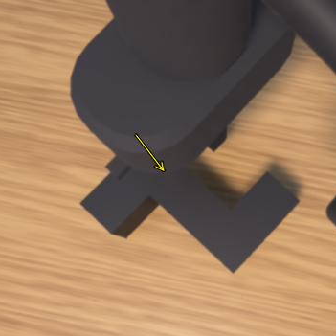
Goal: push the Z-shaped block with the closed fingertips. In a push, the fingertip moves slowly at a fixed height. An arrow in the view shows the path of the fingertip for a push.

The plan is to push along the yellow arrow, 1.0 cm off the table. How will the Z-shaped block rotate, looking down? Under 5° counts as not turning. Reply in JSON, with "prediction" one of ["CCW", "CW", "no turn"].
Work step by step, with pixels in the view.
The push goes from (135, 134) to (163, 170).
In the view, it goes mostly down.
The center of mass is at (193, 206).
The push's line passes through the center of mass.
Pushing down, through the center of mass, slides it with almost no turn.
Answer: {"prediction": "no turn"}
